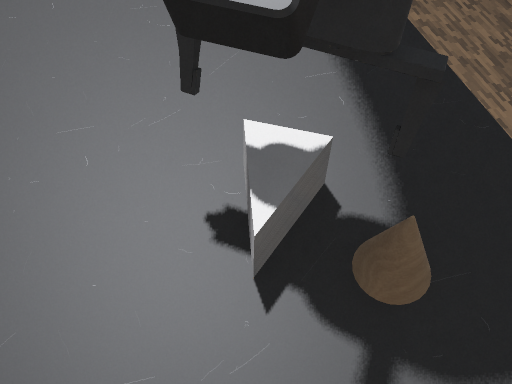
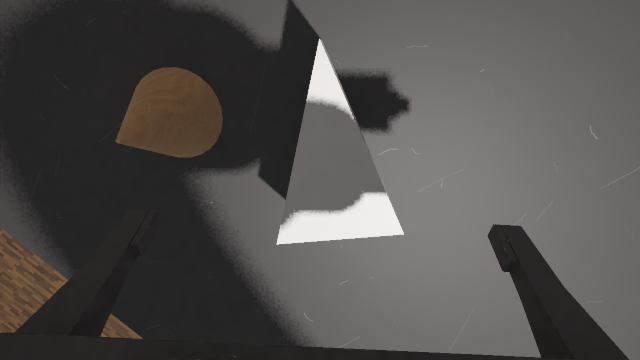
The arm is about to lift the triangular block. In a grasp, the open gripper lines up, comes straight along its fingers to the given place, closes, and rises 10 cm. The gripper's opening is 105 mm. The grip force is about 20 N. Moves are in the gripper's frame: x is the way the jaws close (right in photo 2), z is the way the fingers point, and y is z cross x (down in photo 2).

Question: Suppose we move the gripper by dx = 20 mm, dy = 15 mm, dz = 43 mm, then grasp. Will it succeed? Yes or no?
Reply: Yes

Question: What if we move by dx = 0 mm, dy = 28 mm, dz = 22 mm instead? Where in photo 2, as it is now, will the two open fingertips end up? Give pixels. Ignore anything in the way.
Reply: (198, 223) and (449, 234)

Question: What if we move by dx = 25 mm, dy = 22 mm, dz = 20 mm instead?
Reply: (256, 220) and (518, 231)

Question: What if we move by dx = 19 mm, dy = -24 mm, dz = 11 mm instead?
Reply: (213, 136) and (571, 149)

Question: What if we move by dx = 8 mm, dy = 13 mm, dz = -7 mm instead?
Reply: (185, 259) and (505, 273)

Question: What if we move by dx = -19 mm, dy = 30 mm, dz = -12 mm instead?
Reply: (116, 297) and (416, 311)

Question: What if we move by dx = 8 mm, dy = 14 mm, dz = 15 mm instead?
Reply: (206, 212) and (484, 223)

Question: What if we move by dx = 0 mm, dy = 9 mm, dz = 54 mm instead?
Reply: (210, 142) and (443, 151)
